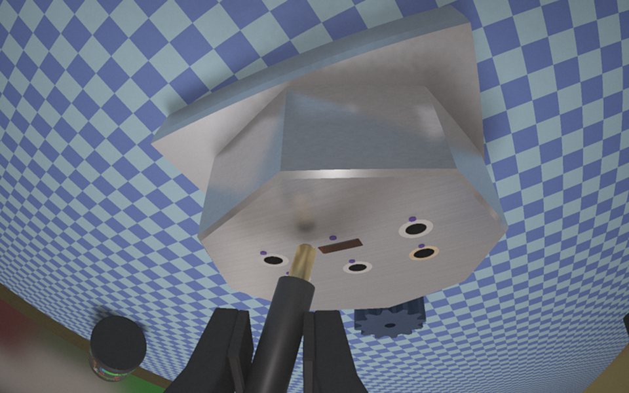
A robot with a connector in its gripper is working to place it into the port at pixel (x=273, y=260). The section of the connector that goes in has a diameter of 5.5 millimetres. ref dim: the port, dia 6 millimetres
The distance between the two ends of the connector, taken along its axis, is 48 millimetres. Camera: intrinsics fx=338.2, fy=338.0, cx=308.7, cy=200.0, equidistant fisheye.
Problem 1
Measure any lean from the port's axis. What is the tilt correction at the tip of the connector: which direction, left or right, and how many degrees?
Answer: Left, 14°
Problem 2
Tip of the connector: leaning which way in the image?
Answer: Right
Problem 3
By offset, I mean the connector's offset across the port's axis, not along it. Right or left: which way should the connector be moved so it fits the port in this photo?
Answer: left
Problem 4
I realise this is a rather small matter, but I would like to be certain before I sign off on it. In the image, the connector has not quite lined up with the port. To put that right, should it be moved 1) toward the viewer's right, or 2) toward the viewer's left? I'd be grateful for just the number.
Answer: 2
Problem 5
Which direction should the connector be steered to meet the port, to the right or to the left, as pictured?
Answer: It should be steered to the left.
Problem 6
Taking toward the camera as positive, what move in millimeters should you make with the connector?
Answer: -14.8 mm
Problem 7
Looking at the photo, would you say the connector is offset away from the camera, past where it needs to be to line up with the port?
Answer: No
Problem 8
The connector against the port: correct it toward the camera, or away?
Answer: away
